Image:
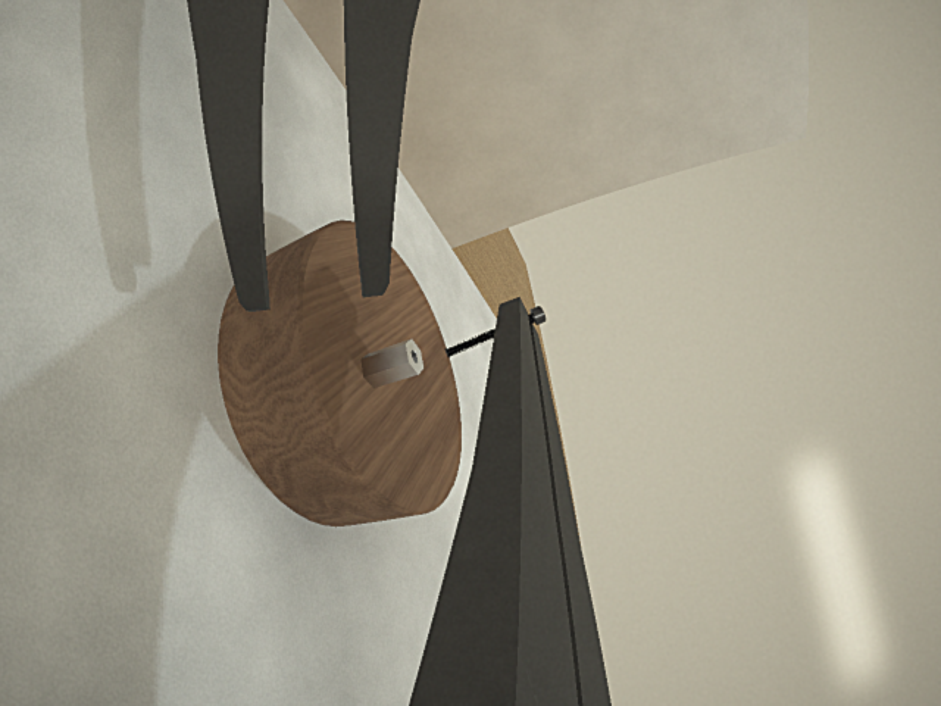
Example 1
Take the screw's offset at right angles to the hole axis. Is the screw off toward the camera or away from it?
away
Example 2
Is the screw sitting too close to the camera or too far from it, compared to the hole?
Too far
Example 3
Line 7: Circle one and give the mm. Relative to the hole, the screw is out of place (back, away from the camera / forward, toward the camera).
Back, away from the camera, 1.7 mm
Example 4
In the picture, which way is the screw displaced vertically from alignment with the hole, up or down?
Down
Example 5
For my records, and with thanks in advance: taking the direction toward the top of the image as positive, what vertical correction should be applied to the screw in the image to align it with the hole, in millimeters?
+1.7 mm
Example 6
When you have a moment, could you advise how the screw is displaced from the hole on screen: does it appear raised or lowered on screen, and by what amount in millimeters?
Lowered, 1.7 mm
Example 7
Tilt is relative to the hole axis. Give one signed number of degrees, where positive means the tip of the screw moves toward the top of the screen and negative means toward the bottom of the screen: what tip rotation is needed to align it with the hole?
4.7
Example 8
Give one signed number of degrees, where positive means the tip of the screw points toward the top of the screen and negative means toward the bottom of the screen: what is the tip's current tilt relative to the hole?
-4.7
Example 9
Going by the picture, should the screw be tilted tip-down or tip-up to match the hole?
tip-up
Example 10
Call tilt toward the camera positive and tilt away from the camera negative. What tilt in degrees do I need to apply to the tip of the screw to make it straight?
-17.2°
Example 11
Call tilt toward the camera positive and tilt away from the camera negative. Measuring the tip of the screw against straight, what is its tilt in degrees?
+17.2°
